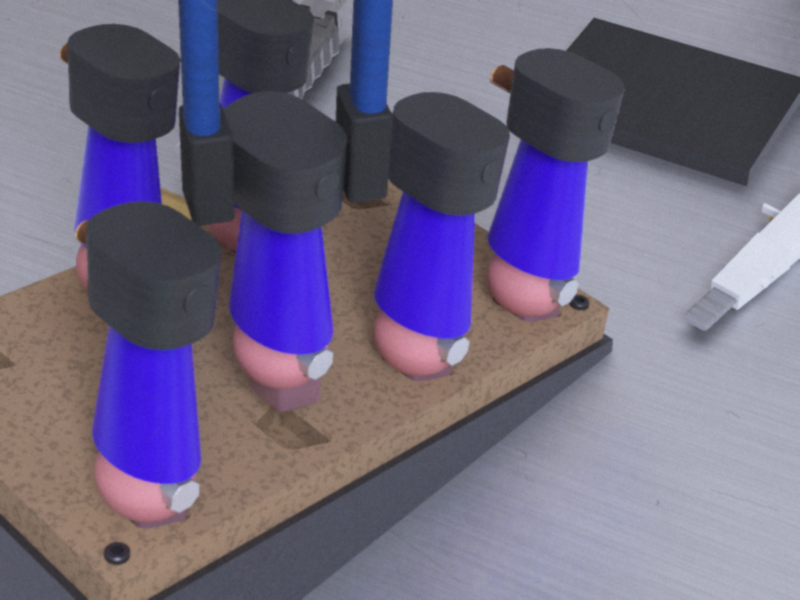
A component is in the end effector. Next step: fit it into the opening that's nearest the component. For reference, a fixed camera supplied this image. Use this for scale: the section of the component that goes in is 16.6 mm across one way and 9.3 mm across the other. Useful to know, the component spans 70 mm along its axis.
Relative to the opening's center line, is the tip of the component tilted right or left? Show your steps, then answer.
Tip at (280, 390)
50 mm back along its center line: (281, 211)
If it were straight, that would be at (299, 195)
The difference has a component of 15.8 px left
At about 5.11 px/mm, that's 15.8 / 5.11 = 3.1 mm
Its back end leans asin(3.1 / 50) = 4° that way, so its tip points right
Final answer: Right

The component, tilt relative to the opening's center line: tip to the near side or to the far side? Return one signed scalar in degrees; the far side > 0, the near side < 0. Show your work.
If it were straight, the component would be seen about 51° from end-on
It's seen about 44° from end-on
Its back end leans 51 - 44 = 7° to the near side, so its tip points to the far side
Final answer: 7

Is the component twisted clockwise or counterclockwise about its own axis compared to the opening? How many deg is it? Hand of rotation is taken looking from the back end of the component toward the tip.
Counterclockwise, 1°

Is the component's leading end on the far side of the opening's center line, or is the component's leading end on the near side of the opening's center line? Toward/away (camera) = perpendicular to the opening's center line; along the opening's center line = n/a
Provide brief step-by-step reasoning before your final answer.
Tip at (280, 390), opening at (288, 426)
Gap along the axis ≈ 4.9 mm
Pushed straight in, it lands at (278, 407)
Its miss has a component of 17.3 px to the far side
Scale that way ≈ 2.98 px/mm
Offset = 17.3 / 2.98 = 5.8 mm
Final answer: Far side
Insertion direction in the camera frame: [-0.12, 0.81, 0.58]
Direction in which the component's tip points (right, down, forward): [-0.06, 0.74, 0.67]
